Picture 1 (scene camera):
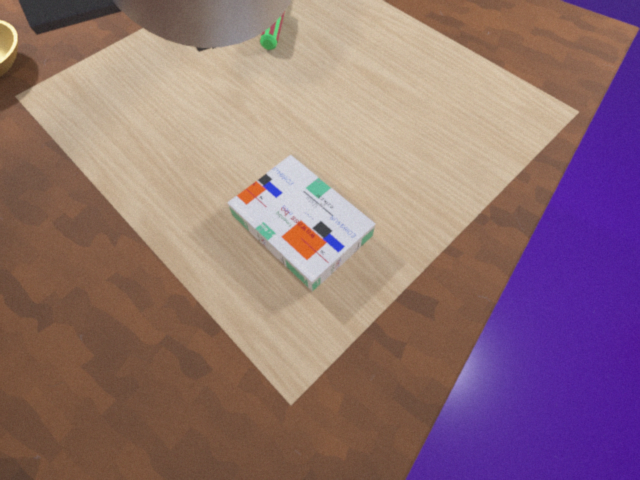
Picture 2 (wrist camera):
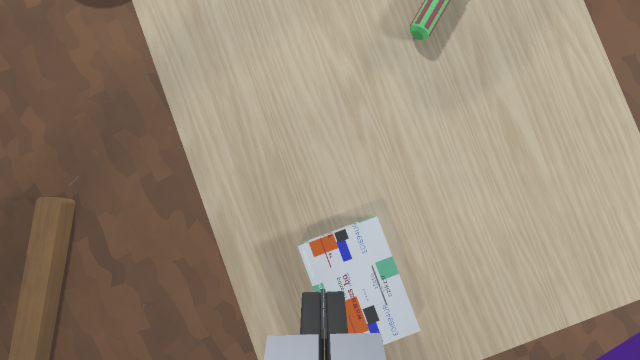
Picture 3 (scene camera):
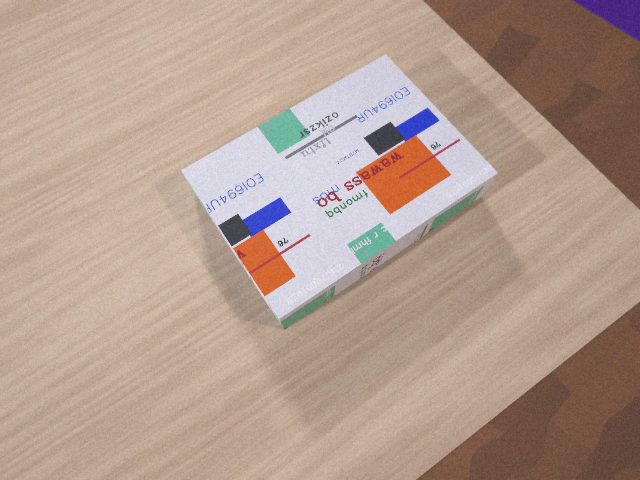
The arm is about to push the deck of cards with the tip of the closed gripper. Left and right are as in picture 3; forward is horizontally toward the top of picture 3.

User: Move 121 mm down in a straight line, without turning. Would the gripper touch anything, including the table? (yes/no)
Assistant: no
